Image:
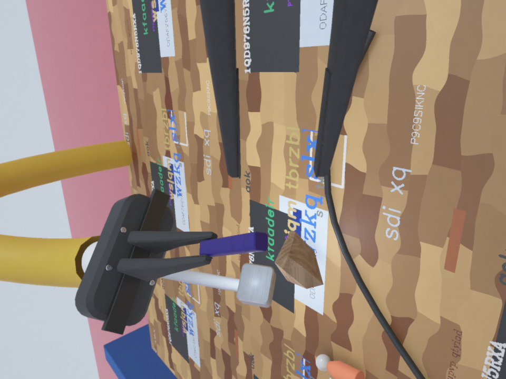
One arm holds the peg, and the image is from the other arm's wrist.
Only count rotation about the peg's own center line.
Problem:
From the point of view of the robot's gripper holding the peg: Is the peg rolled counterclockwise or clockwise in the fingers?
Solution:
Clockwise
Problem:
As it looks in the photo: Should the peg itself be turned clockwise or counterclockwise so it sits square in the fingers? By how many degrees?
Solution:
15 degrees clockwise
